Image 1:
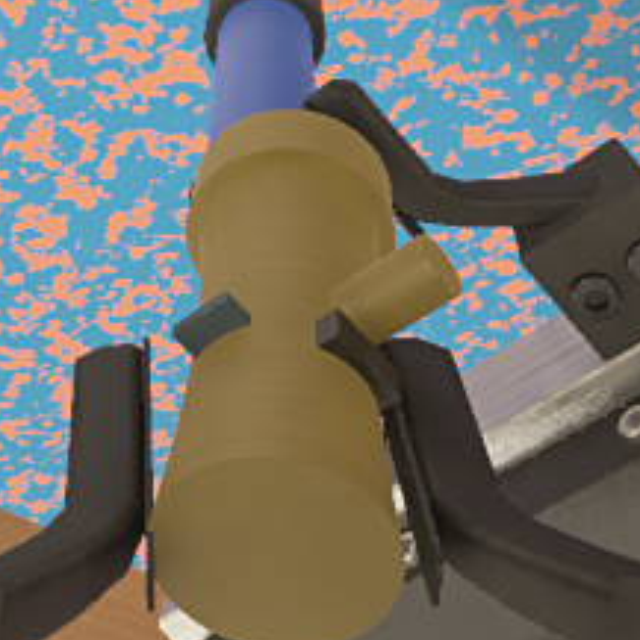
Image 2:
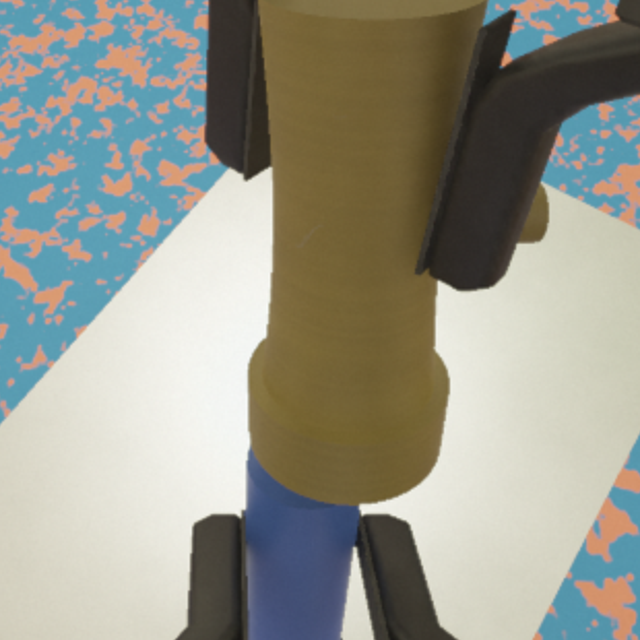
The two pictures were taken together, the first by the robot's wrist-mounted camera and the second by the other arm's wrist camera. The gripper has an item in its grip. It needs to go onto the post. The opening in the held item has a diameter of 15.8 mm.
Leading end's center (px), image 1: [291, 194]
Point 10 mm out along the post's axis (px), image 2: [310, 402]
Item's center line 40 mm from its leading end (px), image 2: [363, 117]
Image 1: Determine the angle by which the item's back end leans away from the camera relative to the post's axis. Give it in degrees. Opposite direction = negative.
0
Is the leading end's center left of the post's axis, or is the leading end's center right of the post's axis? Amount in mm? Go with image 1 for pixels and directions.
Right, 3 mm
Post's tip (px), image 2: [305, 460]
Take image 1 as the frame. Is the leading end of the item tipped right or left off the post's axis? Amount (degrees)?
Right, 3 degrees
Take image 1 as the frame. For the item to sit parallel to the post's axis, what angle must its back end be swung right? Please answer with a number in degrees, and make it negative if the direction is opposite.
+3
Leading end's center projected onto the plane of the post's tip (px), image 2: [339, 461]
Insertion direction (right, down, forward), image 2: [0.00, 0.82, 0.57]
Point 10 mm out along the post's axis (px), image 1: [263, 235]
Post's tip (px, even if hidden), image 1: [263, 189]
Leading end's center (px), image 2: [343, 431]
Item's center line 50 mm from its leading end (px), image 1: [274, 539]
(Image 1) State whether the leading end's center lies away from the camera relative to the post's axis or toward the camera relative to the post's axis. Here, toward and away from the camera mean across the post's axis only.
Toward
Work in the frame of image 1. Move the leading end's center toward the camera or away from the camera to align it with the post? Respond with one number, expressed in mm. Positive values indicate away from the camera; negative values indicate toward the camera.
+3
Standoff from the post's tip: 5 mm
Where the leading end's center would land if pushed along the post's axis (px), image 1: [290, 171]
